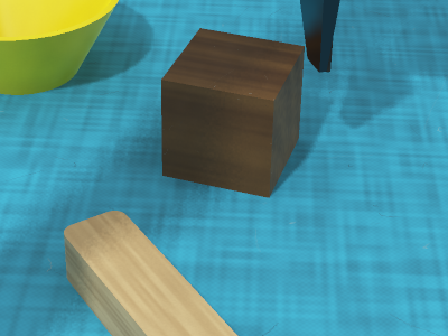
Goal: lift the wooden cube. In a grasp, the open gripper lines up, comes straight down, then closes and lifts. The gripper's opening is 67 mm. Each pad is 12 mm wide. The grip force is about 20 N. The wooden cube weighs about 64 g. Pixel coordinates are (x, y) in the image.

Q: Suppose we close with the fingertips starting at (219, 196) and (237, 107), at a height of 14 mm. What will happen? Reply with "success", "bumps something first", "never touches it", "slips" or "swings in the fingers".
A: bumps something first
